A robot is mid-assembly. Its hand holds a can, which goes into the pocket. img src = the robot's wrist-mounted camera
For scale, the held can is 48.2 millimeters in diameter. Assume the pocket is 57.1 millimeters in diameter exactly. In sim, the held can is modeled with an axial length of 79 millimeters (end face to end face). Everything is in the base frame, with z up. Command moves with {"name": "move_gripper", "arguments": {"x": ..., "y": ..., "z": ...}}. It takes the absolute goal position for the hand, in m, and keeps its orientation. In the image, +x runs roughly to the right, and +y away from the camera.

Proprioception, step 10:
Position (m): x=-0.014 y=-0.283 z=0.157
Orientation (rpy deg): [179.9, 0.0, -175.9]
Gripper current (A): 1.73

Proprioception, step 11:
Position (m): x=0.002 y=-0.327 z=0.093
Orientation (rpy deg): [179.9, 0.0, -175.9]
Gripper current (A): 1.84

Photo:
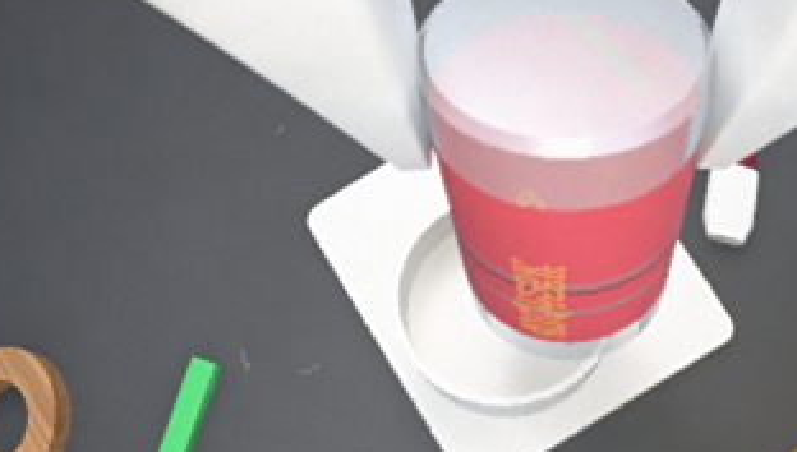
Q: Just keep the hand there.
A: {"name": "move_gripper", "arguments": {"x": 0.002, "y": -0.327, "z": 0.093}}
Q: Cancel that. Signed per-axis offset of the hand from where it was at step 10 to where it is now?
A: x=0.016 y=-0.044 z=-0.064
